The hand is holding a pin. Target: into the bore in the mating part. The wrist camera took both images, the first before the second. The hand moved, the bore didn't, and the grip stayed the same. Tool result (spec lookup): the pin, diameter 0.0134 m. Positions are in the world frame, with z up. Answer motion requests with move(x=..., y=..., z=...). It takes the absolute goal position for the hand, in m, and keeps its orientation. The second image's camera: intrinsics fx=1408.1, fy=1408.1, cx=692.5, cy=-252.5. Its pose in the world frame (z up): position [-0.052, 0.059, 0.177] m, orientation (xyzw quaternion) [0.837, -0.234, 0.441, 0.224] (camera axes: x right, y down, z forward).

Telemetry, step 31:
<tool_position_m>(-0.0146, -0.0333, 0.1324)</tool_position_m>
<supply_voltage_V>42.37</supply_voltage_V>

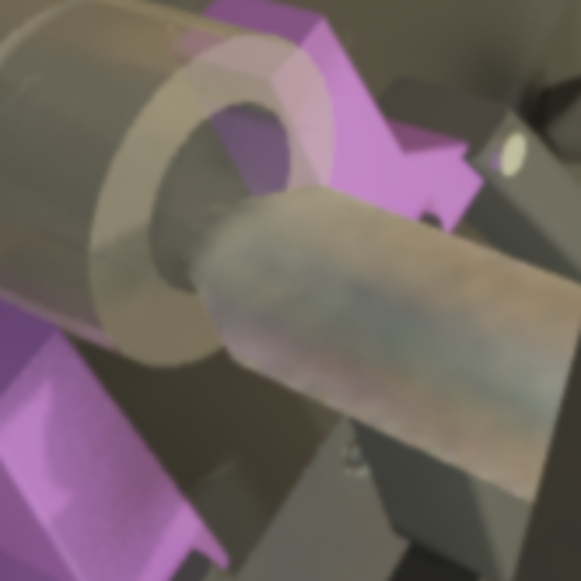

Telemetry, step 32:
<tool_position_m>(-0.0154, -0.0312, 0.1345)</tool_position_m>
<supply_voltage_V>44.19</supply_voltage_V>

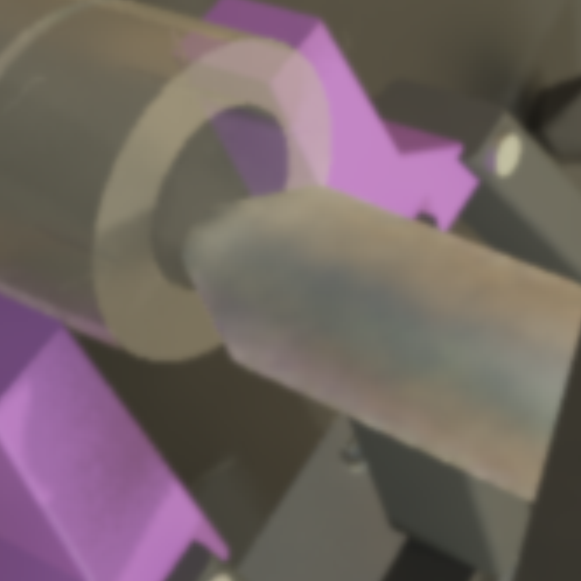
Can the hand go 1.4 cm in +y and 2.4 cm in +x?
move(x=0.0086, y=-0.0172, z=0.1345)
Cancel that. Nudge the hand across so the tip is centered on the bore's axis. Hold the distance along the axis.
move(x=-0.0114, y=-0.0321, z=0.1341)
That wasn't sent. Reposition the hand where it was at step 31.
move(x=-0.0146, y=-0.0333, z=0.1324)
